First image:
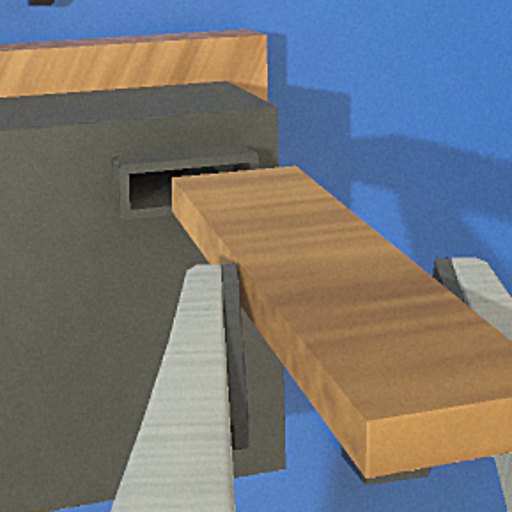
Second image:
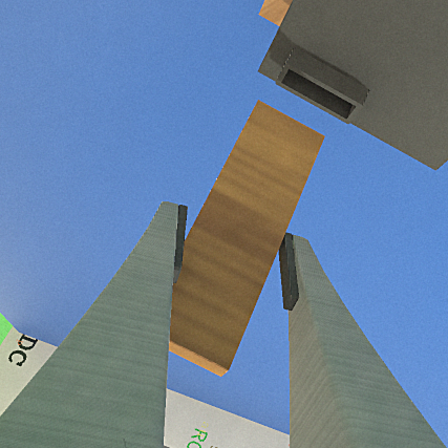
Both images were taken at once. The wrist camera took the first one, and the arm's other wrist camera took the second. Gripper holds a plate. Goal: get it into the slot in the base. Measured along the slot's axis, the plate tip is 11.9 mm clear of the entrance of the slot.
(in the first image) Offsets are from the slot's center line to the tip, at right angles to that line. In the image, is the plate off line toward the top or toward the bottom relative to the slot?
Toward the top
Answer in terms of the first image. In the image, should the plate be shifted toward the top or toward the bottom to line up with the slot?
Toward the bottom
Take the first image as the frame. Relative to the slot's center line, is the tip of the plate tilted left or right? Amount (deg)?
0°
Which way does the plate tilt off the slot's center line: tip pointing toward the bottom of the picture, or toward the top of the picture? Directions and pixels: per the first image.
up
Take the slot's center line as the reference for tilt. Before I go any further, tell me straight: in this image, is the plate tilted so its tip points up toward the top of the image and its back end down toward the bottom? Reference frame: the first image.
Yes
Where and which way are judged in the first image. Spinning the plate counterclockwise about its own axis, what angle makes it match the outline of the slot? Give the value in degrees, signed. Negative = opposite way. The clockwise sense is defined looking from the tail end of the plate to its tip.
0
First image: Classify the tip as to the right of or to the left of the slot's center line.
right
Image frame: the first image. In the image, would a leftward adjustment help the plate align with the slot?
Yes
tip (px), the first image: (234, 187)
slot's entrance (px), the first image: (191, 185)
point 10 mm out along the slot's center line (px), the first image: (208, 201)
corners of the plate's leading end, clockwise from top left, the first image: (171, 177), (295, 165), (295, 198), (171, 211)
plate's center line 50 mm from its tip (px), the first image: (374, 332)
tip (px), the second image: (288, 123)
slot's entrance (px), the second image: (318, 94)
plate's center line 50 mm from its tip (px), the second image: (218, 274)
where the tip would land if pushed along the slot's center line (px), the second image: (303, 93)
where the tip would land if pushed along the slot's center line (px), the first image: (212, 169)
